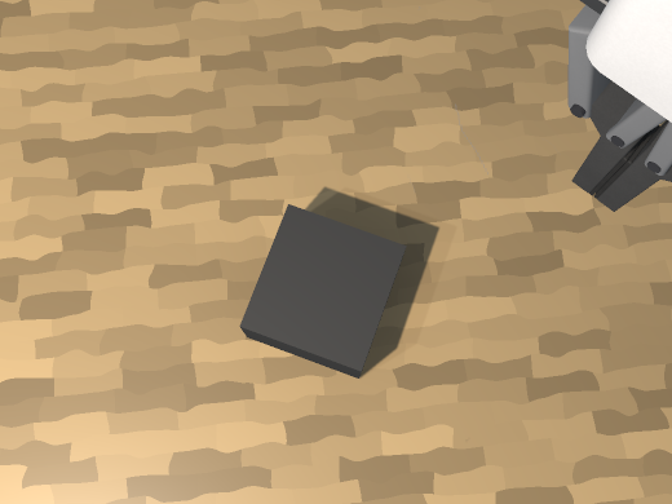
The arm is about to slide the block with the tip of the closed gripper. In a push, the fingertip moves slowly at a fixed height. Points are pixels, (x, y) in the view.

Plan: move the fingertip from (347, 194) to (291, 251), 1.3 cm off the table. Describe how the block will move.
It slides, and turns counterclockwise by about 25° (seen from above).
